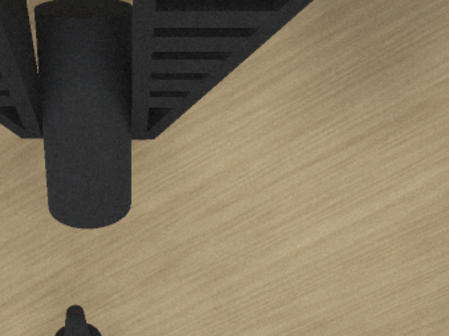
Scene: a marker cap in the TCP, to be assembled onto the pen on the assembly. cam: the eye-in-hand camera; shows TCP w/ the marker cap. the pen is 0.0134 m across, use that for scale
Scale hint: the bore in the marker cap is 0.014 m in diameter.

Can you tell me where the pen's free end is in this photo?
[74, 311]
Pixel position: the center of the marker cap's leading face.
[89, 204]
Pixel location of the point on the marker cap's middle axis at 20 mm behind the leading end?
[87, 117]
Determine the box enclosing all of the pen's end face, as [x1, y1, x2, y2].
[66, 304, 83, 318]
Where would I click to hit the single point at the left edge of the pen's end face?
[66, 312]
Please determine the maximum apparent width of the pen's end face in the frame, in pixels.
17
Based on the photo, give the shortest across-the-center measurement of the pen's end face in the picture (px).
13
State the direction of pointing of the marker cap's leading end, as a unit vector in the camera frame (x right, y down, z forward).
[0.01, 0.91, 0.41]
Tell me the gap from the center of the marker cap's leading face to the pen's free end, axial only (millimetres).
28.9
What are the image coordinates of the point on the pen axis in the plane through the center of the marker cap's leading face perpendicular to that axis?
[66, 208]
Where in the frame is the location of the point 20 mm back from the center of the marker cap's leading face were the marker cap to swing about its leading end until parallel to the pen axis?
[85, 118]
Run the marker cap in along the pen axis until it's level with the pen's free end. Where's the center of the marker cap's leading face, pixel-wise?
[95, 307]
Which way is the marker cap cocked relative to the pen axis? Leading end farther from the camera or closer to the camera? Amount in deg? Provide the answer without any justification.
1 deg closer
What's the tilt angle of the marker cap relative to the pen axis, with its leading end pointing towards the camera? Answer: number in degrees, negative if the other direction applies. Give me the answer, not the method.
+1
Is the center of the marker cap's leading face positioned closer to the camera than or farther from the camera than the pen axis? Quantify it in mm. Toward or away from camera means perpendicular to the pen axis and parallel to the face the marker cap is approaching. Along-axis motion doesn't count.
0.5 mm farther
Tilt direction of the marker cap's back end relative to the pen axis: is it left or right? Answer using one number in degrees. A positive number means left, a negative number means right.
-1
